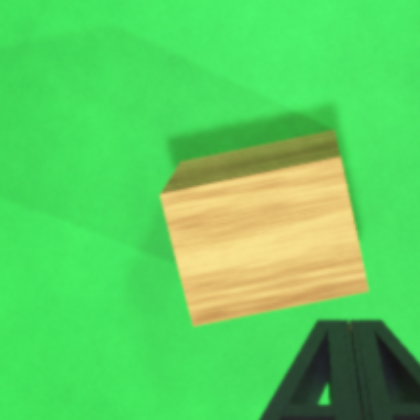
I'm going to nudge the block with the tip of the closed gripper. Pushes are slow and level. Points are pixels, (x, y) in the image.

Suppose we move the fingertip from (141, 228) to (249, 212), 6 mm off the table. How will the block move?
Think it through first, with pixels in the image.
In the image, it goes mostly right.
The center of mass is at (268, 222). Projected to the push's height, it's at (270, 207).
The push's line passes through the center of mass.
Pushing right, through the center of mass, slides it with almost no turn.
Answer: It slides along with almost no turn.
